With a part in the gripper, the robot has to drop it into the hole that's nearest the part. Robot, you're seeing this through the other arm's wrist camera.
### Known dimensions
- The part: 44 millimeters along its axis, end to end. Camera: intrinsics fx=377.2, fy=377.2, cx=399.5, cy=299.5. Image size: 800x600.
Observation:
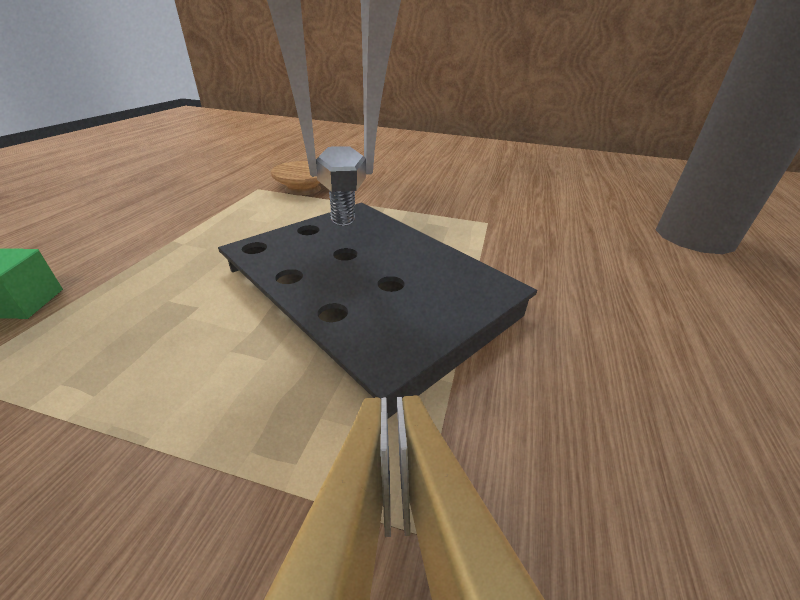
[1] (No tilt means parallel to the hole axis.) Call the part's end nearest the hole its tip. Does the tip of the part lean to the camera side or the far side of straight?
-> It leans to the far side, by 13°.

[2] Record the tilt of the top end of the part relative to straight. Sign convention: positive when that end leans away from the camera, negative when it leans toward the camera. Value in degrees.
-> -13°

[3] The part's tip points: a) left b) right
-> a

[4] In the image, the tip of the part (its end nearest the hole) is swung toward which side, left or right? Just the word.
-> left
